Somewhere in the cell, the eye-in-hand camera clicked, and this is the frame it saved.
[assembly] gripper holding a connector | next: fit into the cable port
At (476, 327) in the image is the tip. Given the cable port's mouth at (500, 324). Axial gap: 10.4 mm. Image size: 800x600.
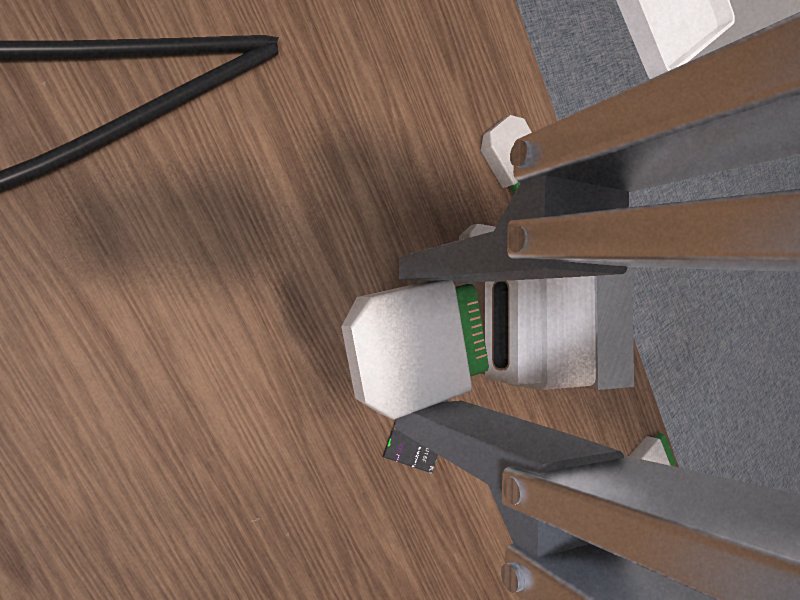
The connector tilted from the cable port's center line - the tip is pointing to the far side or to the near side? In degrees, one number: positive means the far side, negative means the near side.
-1

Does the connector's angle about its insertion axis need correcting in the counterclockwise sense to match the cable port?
Yes.

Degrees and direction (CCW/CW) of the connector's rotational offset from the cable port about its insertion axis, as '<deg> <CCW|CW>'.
2 CW

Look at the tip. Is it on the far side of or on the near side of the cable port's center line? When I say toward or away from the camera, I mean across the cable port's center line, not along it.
near side

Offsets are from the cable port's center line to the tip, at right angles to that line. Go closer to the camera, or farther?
Farther.

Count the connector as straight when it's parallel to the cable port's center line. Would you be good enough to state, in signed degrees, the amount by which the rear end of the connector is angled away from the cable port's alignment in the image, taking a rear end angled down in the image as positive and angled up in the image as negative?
+13°

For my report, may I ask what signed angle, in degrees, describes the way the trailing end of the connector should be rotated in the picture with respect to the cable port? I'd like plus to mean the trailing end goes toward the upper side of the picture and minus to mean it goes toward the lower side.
+13°

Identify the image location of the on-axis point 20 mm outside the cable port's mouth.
(444, 324)

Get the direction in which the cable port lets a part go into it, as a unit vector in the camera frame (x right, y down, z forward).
[0.87, 0.03, 0.50]

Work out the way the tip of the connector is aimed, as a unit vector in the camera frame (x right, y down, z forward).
[0.86, -0.20, 0.47]

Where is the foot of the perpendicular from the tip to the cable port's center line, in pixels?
(472, 324)

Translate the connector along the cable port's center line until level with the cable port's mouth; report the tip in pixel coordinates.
(505, 327)

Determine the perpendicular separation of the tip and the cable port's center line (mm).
2.0 mm
